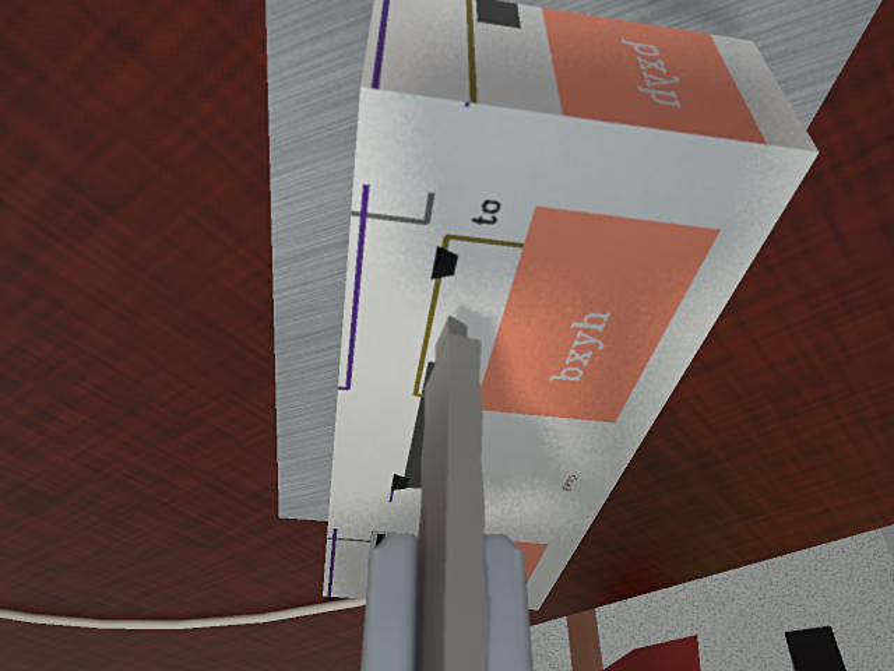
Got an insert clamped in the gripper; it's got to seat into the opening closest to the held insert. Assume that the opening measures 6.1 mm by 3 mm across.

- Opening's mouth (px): (445, 264)
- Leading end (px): (452, 331)
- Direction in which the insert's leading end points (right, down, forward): [0.02, -0.73, 0.68]
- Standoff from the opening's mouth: 9 mm
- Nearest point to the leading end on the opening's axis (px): (444, 311)
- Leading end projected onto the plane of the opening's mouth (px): (452, 284)
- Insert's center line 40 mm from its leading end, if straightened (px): (454, 657)
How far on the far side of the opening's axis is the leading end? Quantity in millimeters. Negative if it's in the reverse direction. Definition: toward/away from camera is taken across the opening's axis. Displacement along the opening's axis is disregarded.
4
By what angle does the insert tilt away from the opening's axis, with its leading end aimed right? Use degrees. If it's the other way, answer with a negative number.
1
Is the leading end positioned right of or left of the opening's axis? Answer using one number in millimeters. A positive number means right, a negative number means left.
1
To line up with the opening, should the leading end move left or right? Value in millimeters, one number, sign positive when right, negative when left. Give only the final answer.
-1
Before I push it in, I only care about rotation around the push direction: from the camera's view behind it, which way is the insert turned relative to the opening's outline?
Clockwise
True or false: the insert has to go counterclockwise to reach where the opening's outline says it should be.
True.
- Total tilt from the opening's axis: 1 degree
